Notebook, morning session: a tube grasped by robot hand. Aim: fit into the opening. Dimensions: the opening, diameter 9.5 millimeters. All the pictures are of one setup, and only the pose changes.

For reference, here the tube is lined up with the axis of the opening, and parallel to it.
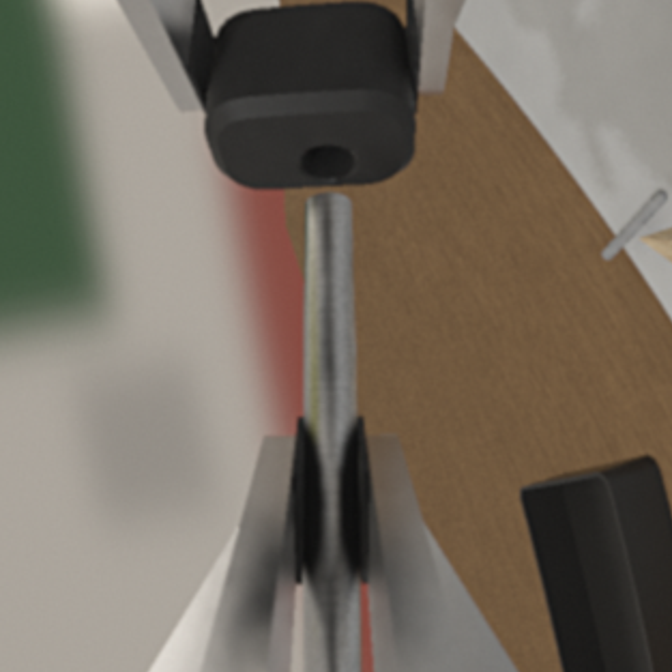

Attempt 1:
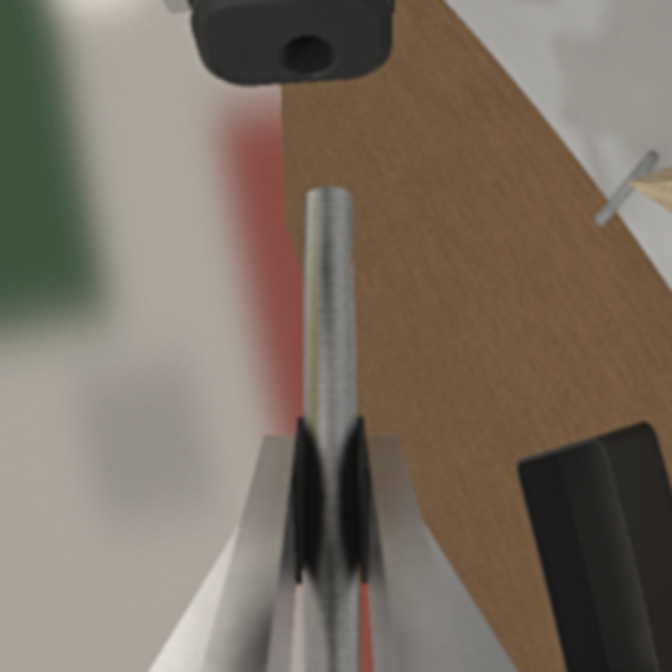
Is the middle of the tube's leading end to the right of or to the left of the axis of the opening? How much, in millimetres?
3.2 mm right
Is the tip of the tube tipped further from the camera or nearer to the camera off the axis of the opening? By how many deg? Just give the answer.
3.1° nearer
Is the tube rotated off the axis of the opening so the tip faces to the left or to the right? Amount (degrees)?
0.0°
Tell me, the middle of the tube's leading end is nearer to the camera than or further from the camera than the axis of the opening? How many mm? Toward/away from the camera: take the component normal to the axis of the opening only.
5.3 mm further
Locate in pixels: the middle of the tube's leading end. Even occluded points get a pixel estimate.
[328, 199]

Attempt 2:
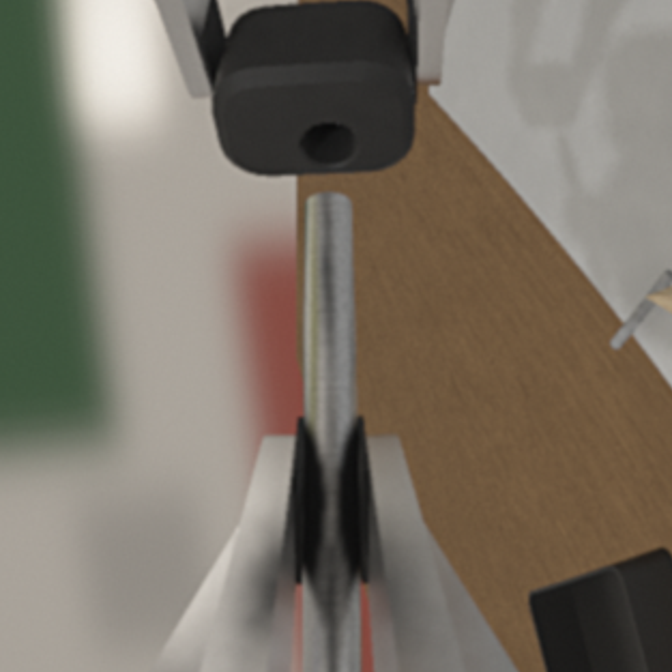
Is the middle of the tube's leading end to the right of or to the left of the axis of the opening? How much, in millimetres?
0.1 mm right
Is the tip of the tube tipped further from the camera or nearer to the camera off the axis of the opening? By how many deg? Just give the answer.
11.3° nearer
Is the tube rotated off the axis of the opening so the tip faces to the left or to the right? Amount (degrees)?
2.0° left
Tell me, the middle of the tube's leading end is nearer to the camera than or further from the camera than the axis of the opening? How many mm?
2.0 mm further
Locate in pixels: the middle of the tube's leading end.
[328, 205]

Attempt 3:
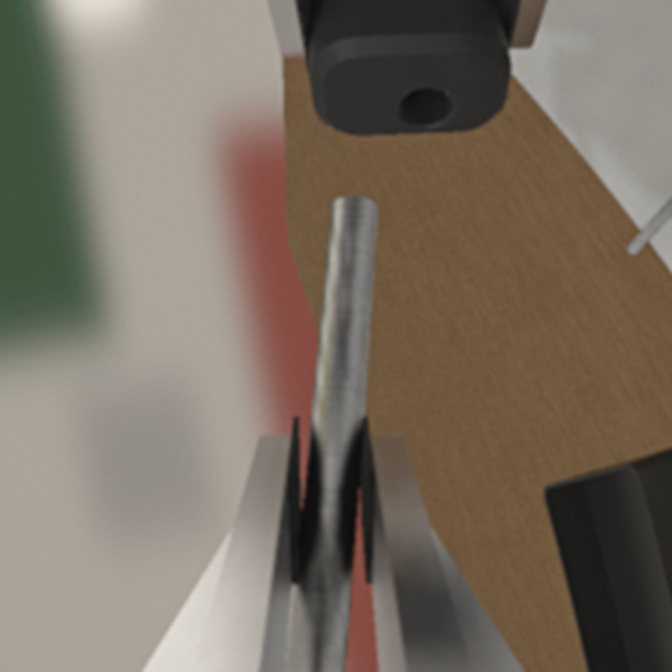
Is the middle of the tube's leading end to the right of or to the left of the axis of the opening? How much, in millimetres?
13.2 mm left
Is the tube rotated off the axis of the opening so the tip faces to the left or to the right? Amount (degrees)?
5.3° right
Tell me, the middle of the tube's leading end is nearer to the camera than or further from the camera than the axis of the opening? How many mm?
2.4 mm further
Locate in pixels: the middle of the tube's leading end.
[354, 209]

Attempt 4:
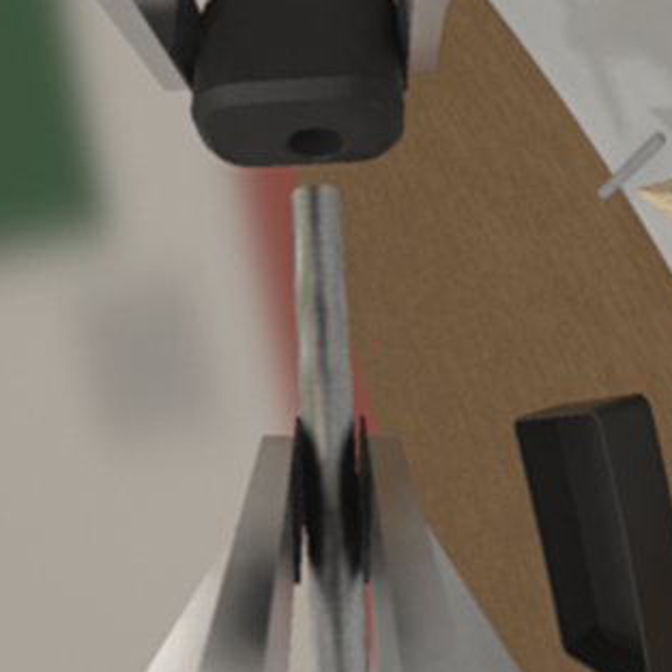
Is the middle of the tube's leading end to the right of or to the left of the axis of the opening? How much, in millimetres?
0.2 mm left
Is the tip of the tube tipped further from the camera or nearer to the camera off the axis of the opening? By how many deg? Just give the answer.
2.2° further
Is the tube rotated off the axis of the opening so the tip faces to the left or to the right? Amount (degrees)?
2.5° left
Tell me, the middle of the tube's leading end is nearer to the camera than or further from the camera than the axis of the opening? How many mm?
2.5 mm nearer
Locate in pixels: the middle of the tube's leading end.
[315, 196]

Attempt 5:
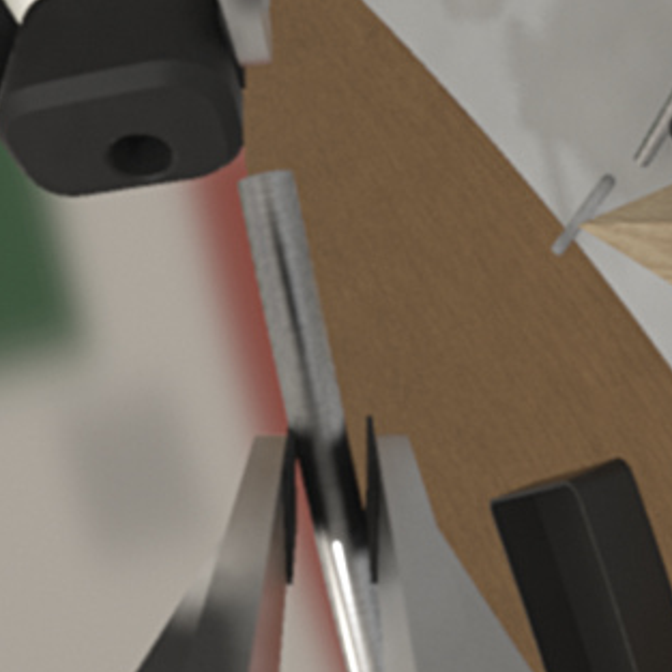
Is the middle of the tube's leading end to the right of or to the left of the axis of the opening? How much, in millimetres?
17.0 mm right
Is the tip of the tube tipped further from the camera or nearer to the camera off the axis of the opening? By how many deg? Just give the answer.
27.1° nearer
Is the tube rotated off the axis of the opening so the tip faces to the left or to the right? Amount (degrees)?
11.9° left
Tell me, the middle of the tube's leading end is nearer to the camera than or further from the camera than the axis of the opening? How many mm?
3.2 mm nearer
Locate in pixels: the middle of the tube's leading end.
[264, 177]
